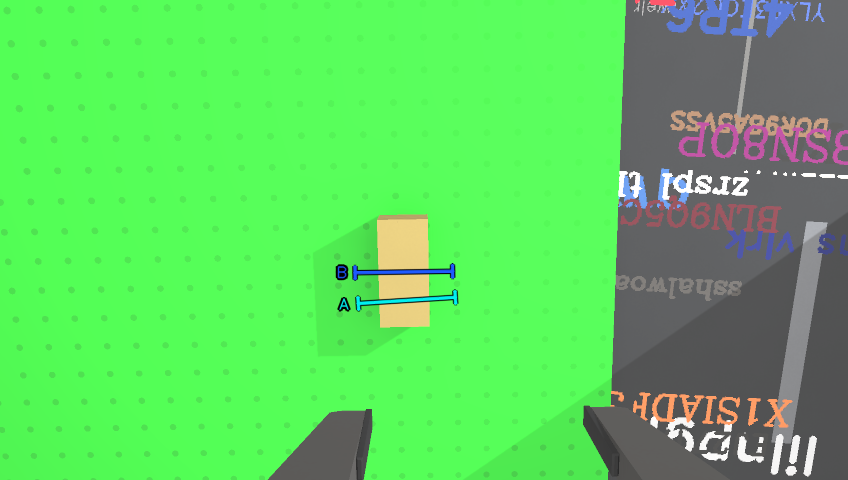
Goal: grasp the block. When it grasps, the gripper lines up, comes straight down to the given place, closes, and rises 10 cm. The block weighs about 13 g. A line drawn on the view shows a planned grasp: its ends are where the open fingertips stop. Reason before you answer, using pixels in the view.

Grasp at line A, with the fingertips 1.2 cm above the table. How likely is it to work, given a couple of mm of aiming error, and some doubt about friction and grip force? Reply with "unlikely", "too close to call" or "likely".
Open fingertips: [358, 303] and [455, 297]
Way in: clear.
The fingers overlap it by 0.4 cm from their tips.
Width at the pads: 2.0 cm
Once gripped, the pads press on it head-on.
Weight: about 13 g
Center of mass: [404, 270], 1.2 cm horizontally from the middle of where it's gripped
The pads can hold that.
Answer: likely
